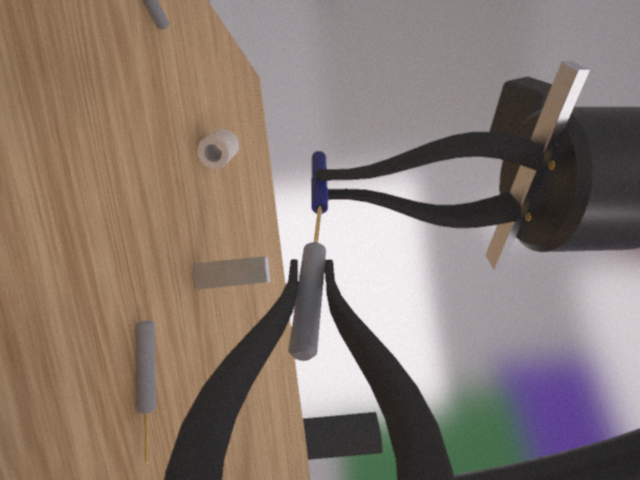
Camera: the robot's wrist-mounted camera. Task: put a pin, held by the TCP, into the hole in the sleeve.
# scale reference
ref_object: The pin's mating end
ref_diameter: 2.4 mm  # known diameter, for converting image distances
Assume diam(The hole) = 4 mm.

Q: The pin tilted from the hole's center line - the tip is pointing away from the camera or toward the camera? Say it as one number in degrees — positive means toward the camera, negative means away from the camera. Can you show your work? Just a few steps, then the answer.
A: If it were straight, the pin would be seen about 35° from end-on
It's seen about 40° from end-on
Its tail end leans 40 - 35 = 5° away from the camera, so its tip points toward the camera
=> 5
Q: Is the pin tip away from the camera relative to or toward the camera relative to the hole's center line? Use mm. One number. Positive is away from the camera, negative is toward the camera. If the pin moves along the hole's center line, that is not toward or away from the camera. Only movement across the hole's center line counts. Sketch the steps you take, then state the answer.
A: Tip at (320, 205), hole at (319, 207)
Gap along the axis ≈ 3.0 mm
Pushed straight in, it lands at (320, 202)
Its miss has a component of 5.6 px toward the camera
Scale that way ≈ 1.61 px/mm
Offset = 5.6 / 1.61 = 3.5 mm
=> -3.5
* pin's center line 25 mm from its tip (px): (315, 240)
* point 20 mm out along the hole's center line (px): (320, 232)
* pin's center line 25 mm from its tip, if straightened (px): (320, 237)
